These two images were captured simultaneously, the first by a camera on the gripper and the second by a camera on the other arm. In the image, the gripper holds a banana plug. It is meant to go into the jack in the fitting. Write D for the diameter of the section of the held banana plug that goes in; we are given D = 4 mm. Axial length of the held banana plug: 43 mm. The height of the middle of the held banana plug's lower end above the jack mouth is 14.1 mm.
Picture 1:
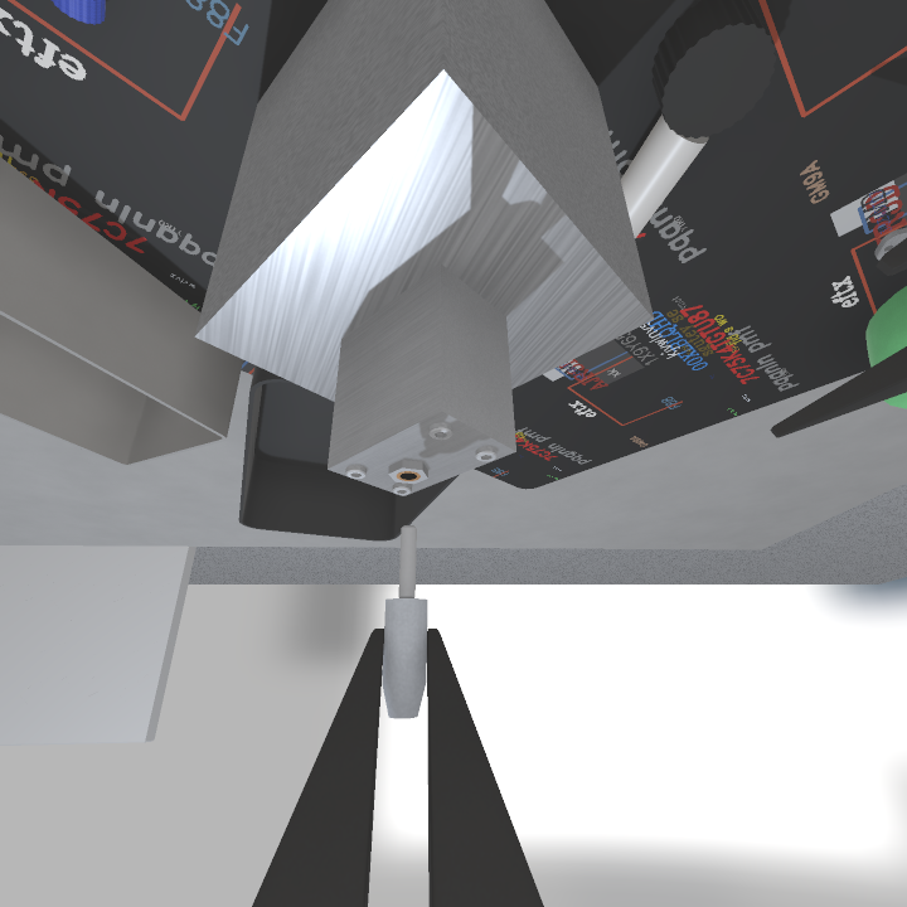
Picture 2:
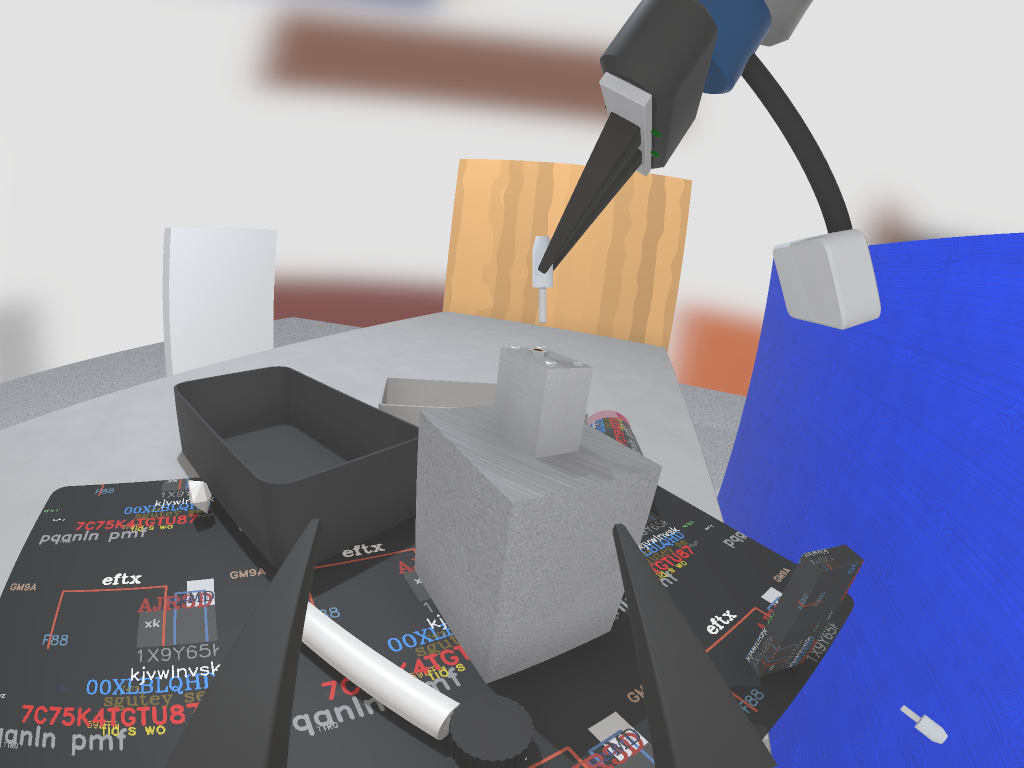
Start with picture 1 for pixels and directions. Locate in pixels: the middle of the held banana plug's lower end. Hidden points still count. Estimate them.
(409, 526)

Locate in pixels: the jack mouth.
(408, 476)

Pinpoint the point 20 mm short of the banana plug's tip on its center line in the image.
(406, 608)

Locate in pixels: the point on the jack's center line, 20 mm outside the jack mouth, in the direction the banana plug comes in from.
(406, 549)

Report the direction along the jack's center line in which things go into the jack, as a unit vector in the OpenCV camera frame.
[-0.02, -0.90, 0.44]

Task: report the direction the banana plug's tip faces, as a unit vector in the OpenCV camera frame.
[0.00, -0.95, 0.33]

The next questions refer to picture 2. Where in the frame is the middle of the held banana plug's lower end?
(542, 323)

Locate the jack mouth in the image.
(538, 350)

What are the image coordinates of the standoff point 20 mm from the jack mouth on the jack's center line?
(543, 311)

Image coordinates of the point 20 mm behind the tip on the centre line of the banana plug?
(542, 283)

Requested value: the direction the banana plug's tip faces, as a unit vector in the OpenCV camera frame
[0.01, 0.97, 0.23]

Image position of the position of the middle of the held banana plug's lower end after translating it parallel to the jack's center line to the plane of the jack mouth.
(538, 350)

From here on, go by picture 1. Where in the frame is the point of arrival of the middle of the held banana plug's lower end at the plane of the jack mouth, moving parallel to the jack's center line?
(410, 475)

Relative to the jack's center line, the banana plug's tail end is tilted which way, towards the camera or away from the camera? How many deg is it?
7 deg away

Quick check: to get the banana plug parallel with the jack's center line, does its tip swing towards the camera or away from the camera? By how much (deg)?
7 deg away
